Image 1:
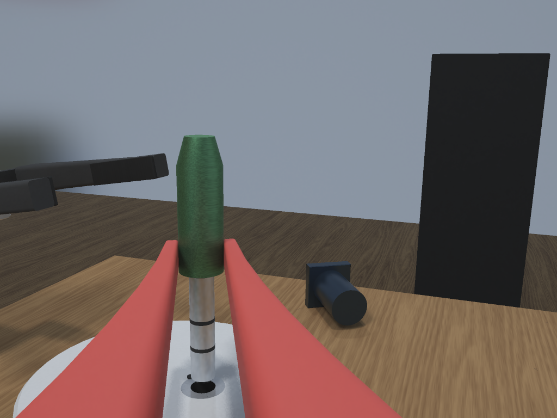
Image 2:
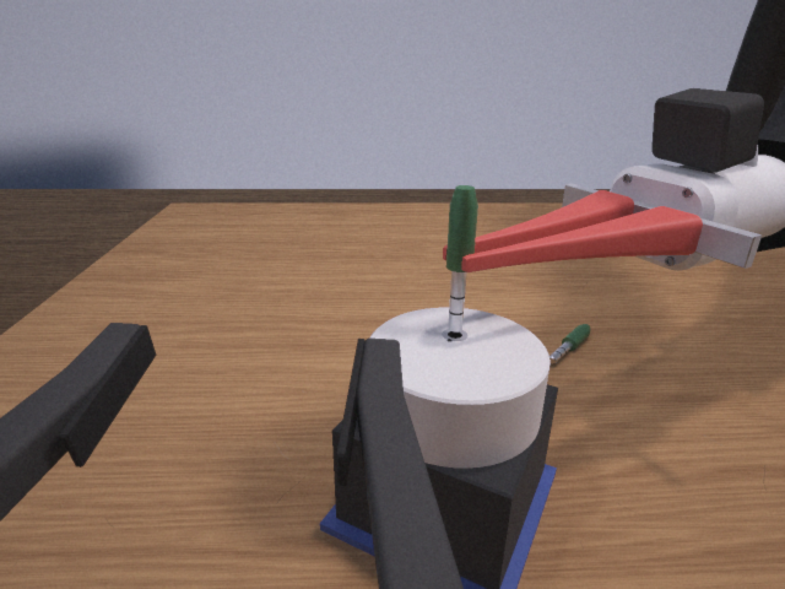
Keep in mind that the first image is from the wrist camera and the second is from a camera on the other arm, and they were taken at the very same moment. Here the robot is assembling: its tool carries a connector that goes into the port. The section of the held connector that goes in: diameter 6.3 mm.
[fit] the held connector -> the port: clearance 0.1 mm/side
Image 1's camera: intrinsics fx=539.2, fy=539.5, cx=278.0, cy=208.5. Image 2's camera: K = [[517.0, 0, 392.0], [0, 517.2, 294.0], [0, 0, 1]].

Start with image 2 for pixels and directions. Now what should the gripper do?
It's lined up and straight, so slide it straight in.
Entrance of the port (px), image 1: (203, 386)
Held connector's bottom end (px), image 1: (203, 379)
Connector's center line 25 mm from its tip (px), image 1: (201, 289)
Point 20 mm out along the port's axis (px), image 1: (201, 316)
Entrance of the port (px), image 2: (454, 334)
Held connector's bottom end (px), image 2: (455, 330)
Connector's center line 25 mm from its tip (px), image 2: (458, 278)
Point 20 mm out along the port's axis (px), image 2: (457, 293)
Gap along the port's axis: 2.2 mm
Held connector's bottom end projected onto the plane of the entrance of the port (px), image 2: (454, 334)
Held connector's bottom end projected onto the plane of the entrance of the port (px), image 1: (203, 386)
